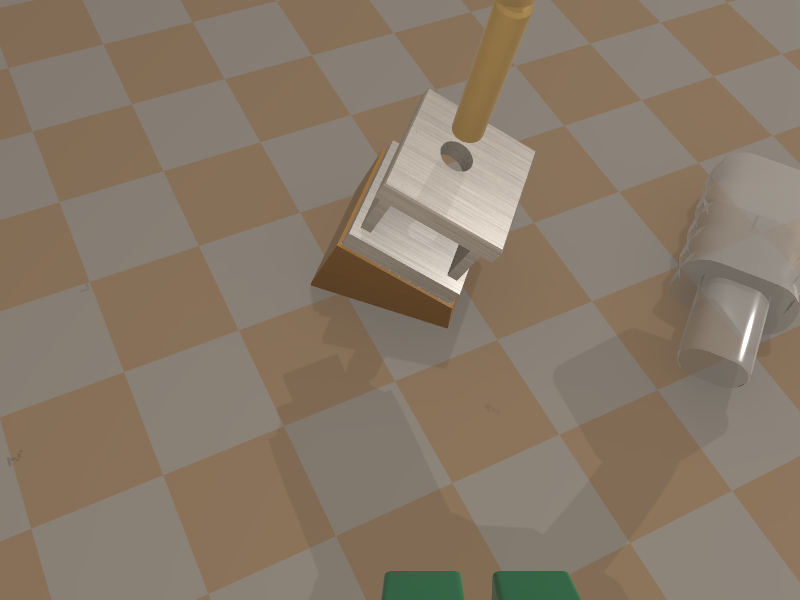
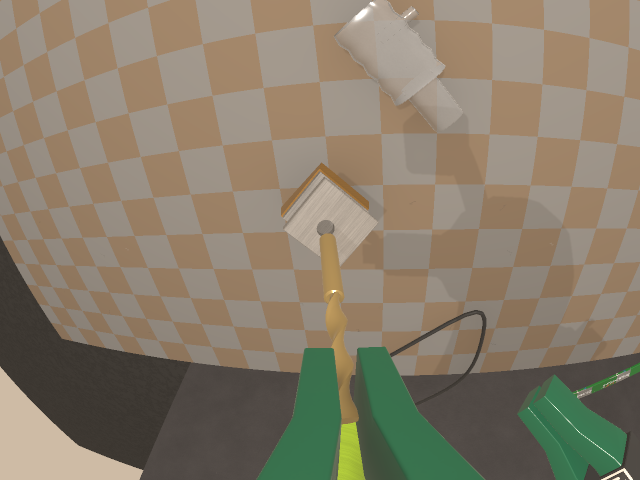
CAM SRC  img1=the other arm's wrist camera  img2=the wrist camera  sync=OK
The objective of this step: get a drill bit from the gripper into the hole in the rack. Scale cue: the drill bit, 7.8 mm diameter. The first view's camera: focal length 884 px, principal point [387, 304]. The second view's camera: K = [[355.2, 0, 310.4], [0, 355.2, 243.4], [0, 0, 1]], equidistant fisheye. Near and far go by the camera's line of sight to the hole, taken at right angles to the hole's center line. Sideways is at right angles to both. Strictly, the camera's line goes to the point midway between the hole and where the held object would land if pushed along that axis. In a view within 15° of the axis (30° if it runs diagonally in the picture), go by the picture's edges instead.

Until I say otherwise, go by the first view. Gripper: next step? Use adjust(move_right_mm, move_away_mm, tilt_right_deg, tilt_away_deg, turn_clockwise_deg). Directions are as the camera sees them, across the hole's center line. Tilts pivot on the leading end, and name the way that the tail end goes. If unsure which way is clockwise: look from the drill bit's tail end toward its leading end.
adjust(1.7, 1.7, 11, 9, 0)
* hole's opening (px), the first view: [456, 156]
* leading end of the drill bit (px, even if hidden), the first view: [467, 131]
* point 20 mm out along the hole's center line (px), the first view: [495, 106]
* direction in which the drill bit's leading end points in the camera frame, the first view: [-0.14, 0.43, 0.89]
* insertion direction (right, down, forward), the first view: [-0.38, 0.43, 0.82]
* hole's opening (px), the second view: [325, 228]
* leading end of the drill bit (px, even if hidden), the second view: [327, 239]
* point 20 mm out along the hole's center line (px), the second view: [330, 241]
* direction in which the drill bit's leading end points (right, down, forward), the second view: [-0.02, -0.54, 0.84]
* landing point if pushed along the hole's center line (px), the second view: [325, 233]
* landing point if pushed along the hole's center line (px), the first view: [448, 155]
